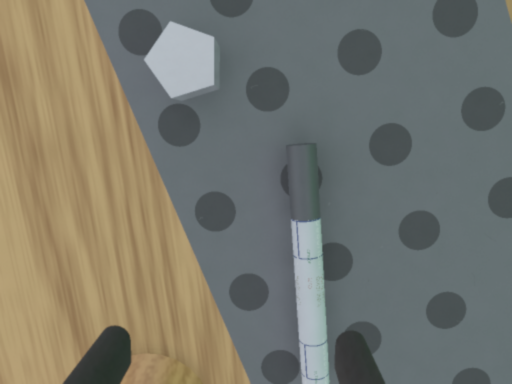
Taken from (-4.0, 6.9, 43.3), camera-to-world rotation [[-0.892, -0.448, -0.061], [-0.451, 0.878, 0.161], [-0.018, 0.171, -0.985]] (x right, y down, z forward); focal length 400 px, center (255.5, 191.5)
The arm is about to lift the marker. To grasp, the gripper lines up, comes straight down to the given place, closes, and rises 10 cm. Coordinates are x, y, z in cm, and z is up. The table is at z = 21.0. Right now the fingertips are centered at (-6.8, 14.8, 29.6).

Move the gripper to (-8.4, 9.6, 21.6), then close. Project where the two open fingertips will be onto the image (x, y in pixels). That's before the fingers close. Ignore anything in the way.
(243, 203) and (379, 205)

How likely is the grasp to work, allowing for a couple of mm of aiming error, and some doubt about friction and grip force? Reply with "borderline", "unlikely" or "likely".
likely

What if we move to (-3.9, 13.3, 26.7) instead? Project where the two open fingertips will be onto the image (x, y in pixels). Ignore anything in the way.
(108, 255) and (280, 258)

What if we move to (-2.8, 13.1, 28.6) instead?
(64, 253) and (259, 256)

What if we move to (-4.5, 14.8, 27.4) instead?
(100, 296) and (277, 299)

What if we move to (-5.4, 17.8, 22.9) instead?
(127, 313) and (263, 316)
